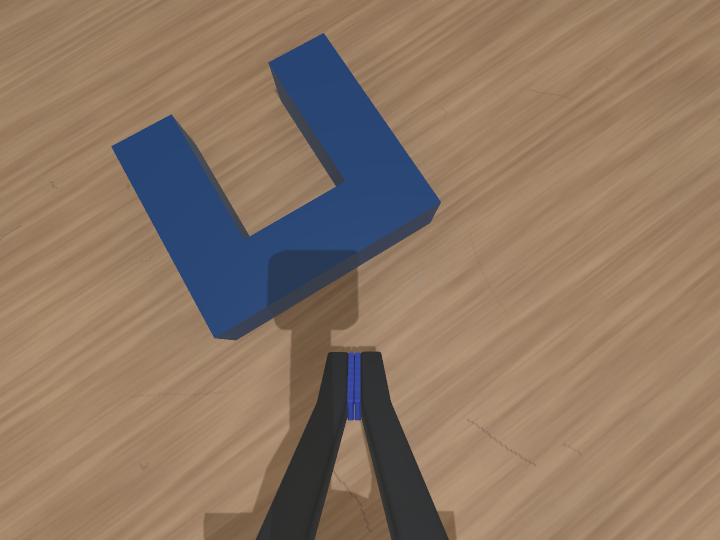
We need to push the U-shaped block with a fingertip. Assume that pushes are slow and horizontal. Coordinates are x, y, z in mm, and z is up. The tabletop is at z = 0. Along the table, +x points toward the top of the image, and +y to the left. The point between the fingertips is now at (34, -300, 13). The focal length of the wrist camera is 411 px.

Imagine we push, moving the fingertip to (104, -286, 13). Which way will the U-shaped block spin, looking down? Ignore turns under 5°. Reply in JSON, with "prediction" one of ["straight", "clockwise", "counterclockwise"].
{"prediction": "counterclockwise"}

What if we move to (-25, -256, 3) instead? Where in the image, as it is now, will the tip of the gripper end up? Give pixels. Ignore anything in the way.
(230, 529)
